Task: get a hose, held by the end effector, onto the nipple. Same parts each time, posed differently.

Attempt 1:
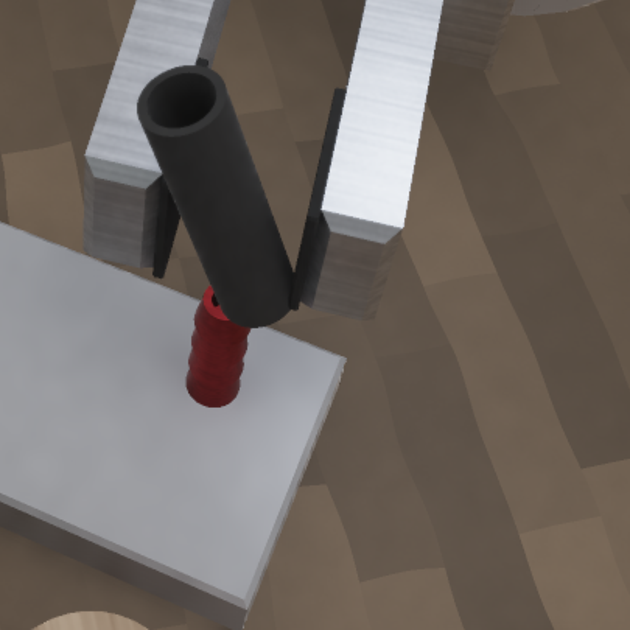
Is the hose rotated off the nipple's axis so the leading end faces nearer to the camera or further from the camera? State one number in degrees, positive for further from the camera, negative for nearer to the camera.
0
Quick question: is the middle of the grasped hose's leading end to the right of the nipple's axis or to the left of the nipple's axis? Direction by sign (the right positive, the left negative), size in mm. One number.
4
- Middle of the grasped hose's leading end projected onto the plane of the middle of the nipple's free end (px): (256, 306)

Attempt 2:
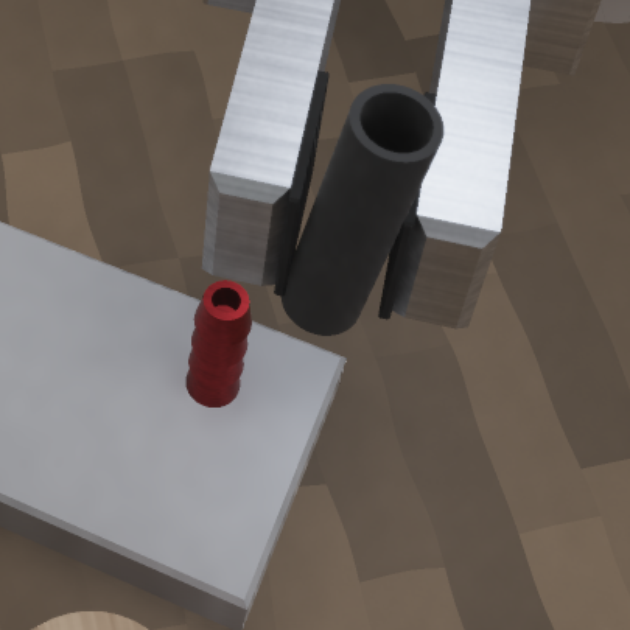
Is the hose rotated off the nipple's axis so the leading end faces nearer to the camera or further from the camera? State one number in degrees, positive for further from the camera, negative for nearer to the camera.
0
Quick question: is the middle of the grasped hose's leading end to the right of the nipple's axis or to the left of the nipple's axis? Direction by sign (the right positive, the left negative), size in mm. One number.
13
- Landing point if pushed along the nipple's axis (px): (316, 318)

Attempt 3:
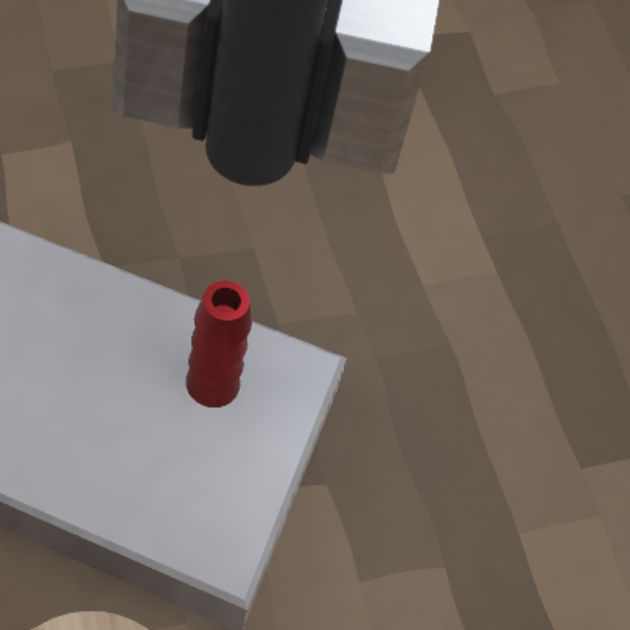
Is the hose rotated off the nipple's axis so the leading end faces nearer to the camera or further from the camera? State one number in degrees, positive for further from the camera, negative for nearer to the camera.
0
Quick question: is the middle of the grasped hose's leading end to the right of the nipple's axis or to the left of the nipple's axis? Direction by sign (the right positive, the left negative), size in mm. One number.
0
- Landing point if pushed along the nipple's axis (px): (226, 300)

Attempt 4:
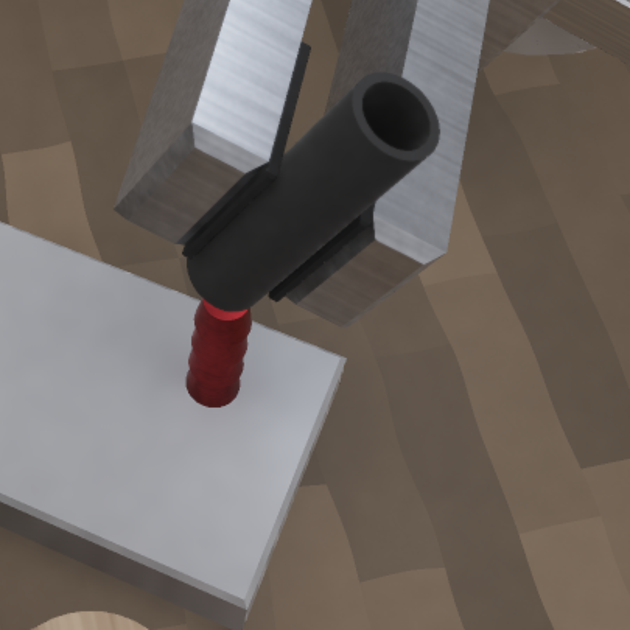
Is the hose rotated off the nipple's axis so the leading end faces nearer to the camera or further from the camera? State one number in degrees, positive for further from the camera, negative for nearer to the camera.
1
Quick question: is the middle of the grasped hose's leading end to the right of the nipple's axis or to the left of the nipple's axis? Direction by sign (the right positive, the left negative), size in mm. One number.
-1
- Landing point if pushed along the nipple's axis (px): (214, 334)
